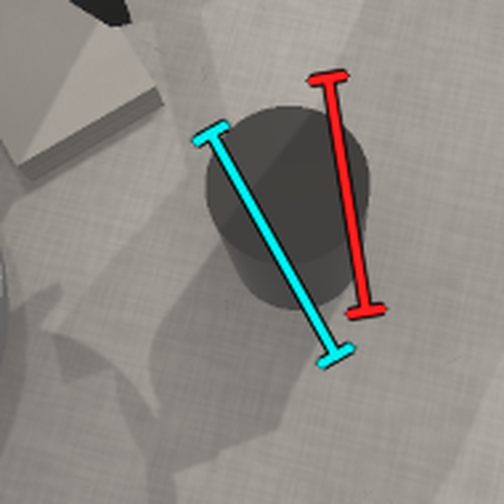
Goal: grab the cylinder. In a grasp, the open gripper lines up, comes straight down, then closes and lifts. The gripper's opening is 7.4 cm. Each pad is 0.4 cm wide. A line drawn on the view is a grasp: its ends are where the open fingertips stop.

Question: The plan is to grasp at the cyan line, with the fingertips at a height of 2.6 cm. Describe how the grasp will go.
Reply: It's held firmly, and lifts cleanly.
